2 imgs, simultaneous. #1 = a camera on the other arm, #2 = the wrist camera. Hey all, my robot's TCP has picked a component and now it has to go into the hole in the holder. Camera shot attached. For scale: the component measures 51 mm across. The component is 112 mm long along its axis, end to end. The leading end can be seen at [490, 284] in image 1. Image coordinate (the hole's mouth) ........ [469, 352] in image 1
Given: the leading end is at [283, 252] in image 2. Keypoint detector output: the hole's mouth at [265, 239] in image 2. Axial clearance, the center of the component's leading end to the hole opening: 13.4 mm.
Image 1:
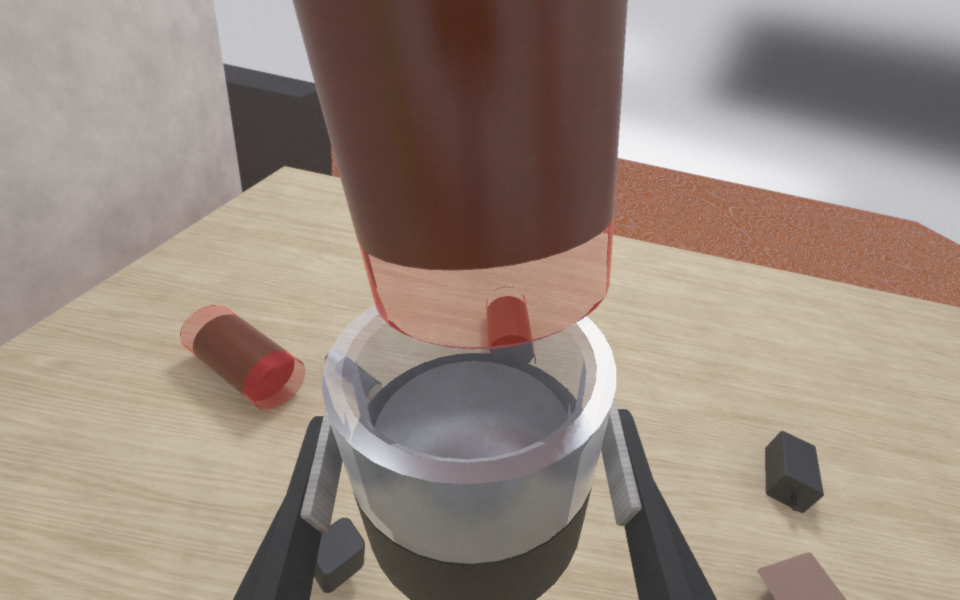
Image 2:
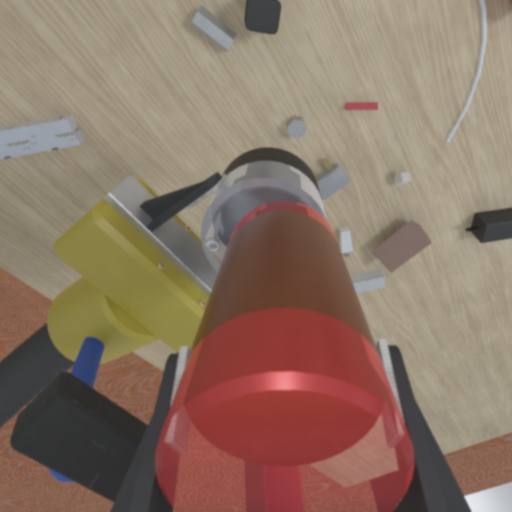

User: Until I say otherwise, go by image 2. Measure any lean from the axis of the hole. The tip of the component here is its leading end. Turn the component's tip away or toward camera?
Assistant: toward
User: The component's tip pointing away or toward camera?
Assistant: away
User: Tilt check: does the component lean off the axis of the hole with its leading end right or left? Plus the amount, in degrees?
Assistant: 0°
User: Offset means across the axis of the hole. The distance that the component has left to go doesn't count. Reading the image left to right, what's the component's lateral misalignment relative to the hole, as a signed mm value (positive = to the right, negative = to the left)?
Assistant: +9.0 mm
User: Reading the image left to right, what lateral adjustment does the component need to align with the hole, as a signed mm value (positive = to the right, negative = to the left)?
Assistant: -9.0 mm
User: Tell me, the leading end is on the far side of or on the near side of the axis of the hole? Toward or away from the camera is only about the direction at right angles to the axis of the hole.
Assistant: near side
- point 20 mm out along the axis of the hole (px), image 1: [466, 277]
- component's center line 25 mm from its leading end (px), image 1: [479, 171]
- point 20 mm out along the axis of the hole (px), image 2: [263, 260]
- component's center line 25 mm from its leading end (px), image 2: [283, 276]
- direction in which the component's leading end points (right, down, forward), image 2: [0.00, -0.39, 0.92]
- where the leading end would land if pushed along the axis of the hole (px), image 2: [283, 238]
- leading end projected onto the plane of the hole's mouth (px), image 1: [490, 331]
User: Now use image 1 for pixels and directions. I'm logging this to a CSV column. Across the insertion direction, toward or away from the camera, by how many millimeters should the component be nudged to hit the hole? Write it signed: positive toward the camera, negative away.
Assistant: 7.5
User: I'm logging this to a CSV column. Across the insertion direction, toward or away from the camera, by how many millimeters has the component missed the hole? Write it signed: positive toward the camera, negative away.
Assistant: -7.5
